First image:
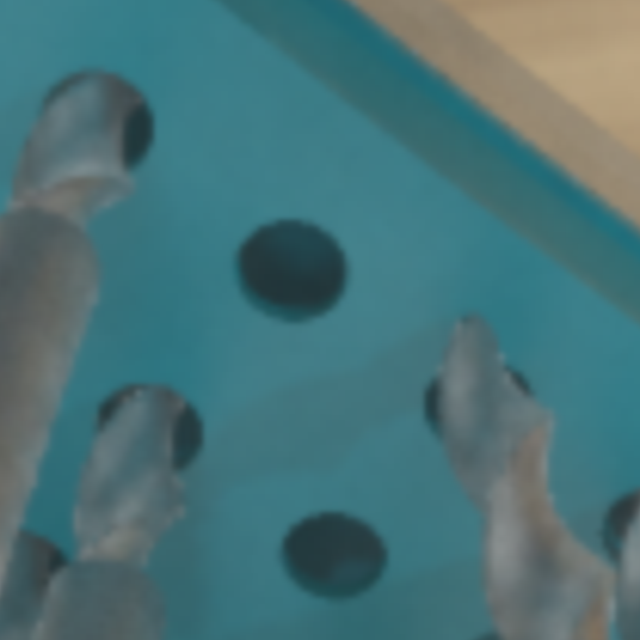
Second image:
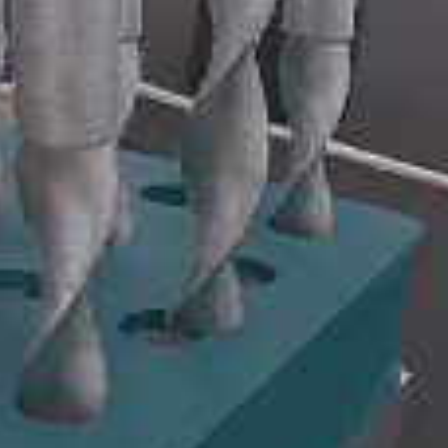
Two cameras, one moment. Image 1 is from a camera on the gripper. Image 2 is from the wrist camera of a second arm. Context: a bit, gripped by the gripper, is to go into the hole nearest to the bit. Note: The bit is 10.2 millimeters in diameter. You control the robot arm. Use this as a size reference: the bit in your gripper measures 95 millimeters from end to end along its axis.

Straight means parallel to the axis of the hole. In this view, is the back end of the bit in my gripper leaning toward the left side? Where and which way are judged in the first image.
No
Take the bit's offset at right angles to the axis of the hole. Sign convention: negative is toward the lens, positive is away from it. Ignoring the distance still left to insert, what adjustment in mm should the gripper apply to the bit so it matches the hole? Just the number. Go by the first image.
5
